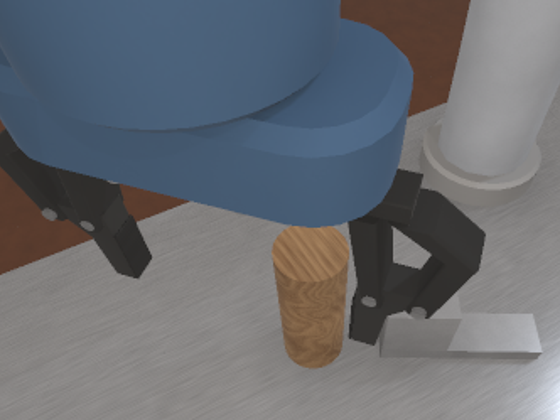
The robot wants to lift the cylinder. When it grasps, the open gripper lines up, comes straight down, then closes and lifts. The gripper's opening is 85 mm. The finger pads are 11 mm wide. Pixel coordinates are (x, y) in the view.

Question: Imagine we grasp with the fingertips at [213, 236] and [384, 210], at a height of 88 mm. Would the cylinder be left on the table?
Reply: Yes.
